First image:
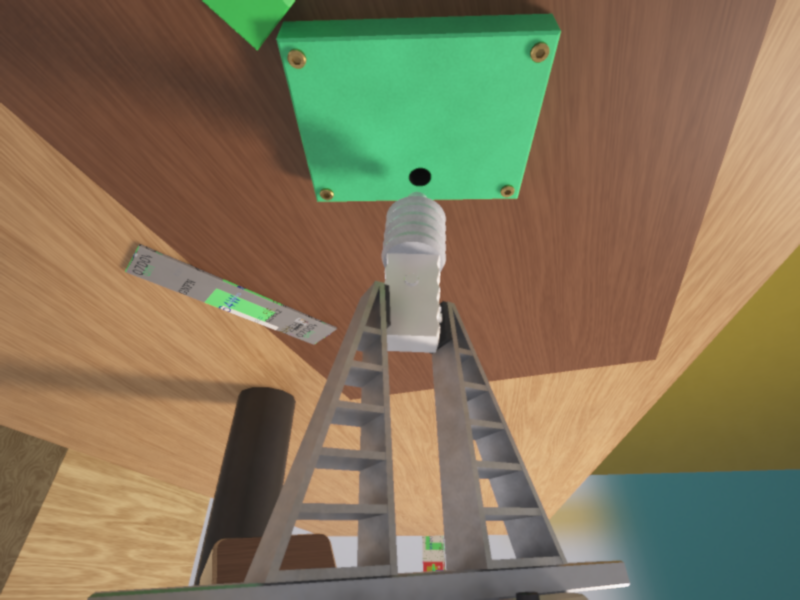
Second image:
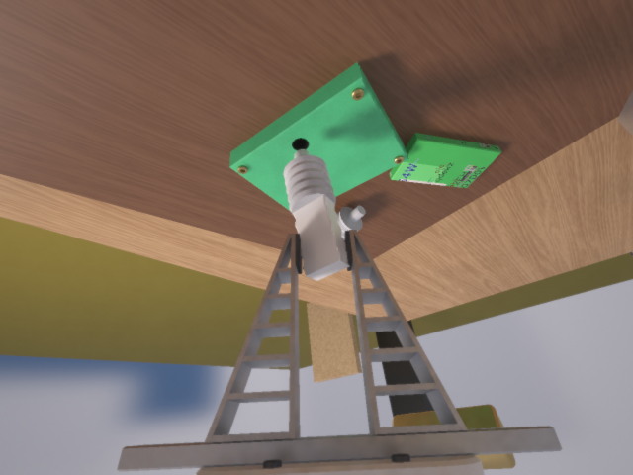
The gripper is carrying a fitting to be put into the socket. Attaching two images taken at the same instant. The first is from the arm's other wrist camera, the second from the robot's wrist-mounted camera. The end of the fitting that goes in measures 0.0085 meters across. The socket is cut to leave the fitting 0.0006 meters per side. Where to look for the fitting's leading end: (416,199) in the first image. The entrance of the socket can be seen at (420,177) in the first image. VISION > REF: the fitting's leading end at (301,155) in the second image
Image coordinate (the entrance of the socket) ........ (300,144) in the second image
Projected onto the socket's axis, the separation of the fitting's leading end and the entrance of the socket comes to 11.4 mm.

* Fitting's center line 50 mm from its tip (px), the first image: (411,295)
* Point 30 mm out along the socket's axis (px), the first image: (421,228)
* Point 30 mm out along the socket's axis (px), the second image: (305,184)
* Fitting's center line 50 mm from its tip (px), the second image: (319,233)
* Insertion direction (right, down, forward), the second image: [-0.11, -0.84, 0.53]
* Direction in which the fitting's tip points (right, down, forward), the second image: [-0.18, -0.84, 0.51]
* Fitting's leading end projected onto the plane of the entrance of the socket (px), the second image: (300,140)
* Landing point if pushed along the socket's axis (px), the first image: (416,181)
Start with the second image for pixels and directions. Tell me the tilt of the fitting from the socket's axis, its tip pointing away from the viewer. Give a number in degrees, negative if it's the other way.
-1
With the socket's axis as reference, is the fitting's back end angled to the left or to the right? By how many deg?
Right, 4°
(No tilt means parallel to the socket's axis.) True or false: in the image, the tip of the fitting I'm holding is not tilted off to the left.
False
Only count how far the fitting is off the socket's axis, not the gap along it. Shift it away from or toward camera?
Away
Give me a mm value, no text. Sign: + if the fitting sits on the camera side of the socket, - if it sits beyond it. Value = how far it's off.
2.7
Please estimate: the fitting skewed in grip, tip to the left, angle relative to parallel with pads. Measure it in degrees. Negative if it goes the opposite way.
8
